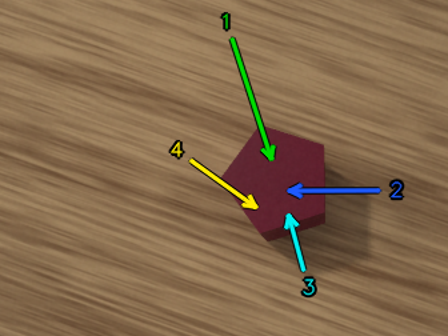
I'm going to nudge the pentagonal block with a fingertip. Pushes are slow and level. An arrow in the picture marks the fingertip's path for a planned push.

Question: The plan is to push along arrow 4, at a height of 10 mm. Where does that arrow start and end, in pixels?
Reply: From (191, 161) to (255, 206)

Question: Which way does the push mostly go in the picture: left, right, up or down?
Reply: right

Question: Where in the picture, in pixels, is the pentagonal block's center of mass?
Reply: (280, 186)

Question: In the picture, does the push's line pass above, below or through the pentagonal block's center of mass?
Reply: Below it

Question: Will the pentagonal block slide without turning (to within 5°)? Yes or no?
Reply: No
